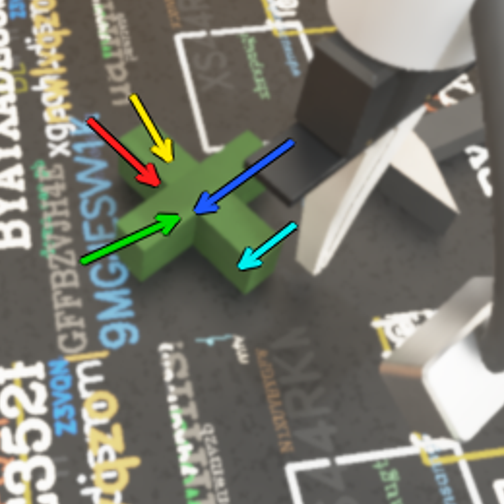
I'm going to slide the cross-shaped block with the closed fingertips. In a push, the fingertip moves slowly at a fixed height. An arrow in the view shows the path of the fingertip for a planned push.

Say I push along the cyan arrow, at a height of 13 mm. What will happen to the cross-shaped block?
It slides, and turns clockwise by about 25° (seen from above).
